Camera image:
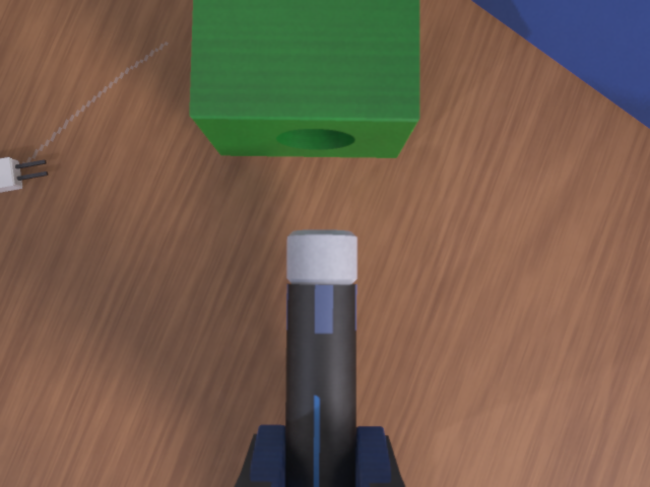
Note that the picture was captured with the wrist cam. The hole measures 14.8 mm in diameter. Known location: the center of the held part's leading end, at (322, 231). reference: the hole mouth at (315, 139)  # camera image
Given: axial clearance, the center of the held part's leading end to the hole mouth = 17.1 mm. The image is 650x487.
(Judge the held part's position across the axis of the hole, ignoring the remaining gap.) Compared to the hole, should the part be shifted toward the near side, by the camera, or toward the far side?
Toward the near side, 1.5 mm.
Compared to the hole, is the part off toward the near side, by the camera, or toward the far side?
Toward the far side, 1.5 mm.
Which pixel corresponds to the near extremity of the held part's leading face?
(322, 229)
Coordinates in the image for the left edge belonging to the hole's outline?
(276, 139)
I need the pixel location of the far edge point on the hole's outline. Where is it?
(315, 149)
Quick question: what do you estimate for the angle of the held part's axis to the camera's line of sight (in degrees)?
86°
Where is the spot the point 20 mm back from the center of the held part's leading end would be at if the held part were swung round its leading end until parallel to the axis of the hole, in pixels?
(320, 339)
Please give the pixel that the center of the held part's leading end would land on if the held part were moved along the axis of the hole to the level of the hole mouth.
(323, 142)
